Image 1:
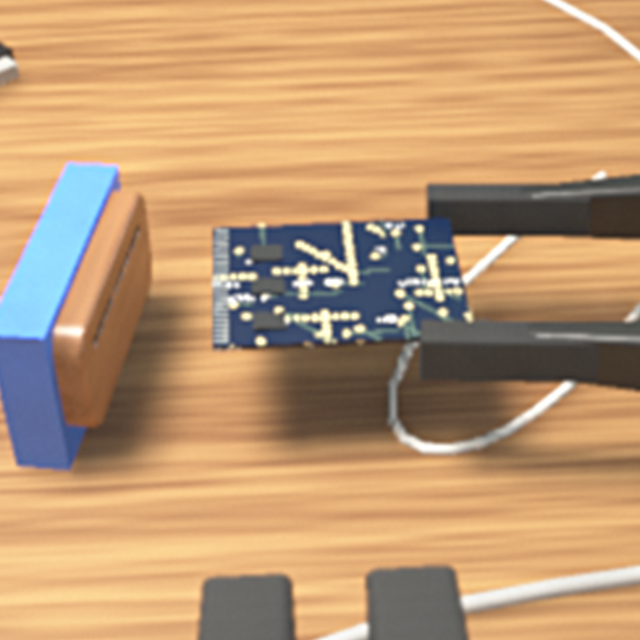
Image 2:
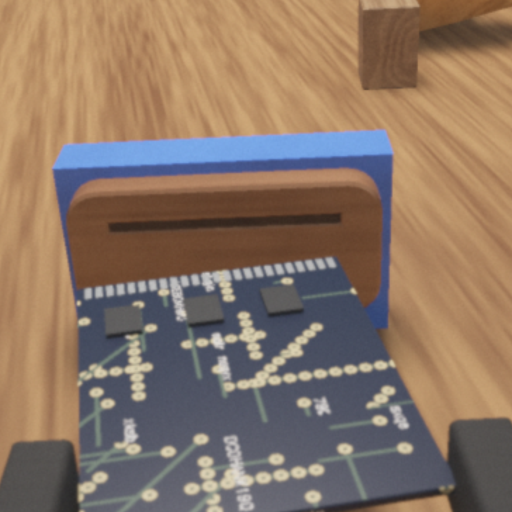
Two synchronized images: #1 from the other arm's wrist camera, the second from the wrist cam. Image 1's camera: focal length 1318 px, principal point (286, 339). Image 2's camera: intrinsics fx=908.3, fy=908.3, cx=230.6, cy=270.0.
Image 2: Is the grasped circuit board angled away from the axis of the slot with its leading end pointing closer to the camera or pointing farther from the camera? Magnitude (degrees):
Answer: 1° farther
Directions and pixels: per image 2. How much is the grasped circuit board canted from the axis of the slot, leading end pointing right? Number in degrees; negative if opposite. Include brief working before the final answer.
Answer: Leading end at (208, 275)
50 mm back along its center line: (254, 447)
If it were straight, that would be at (191, 450)
The difference has a component of 62.6 px right
At about 7.03 px/mm, that's 62.6 / 7.03 = 8.9 mm
Its rear end leans asin(8.9 / 50) = 10° that way, so its leading end points left
=> -10
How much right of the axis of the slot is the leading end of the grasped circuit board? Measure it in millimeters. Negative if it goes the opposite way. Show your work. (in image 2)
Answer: Leading end at (208, 275), slot at (224, 223)
Gap along the axis ≈ 25.7 mm
Pushed straight in, it lands at (214, 216)
Its miss has a component of 9.9 px left
Scale that way ≈ 4.65 px/mm
Offset = 9.9 / 4.65 = 2.1 mm
=> -2.1
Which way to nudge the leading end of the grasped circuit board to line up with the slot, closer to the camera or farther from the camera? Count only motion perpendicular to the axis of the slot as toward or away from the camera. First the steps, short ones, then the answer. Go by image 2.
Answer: Image 2: leading end at (208, 275), slot at (224, 223)
Image 1: leading end at (212, 286), slot at (118, 281)
Let g be the gap along the axis, d the offset away from image 2's camera, and s the offset to the right in image 2
s ≈ -2.1 mm
In image 2 it looks 10.1 mm out along the axis: 0.45 g + 0.9 d + 0.01 s = 10.1
In image 1 it looks 24.2 mm out along the axis: 0.97 g + 0.13 d + 0.22 s = 24.2
Solving: g = 25.6 mm, d = -1.6 mm
=> farther
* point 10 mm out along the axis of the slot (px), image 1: (155, 283)
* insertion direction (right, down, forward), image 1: [-0.99, -0.06, 0.13]
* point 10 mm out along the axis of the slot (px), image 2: (222, 245)
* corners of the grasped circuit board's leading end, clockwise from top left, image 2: (80, 288), (333, 256), (333, 263), (81, 295)
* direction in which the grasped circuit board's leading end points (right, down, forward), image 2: [-0.15, -0.48, 0.86]
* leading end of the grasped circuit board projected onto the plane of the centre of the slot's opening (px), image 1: (115, 280)
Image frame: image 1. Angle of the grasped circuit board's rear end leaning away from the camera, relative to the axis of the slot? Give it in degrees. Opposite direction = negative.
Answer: 8
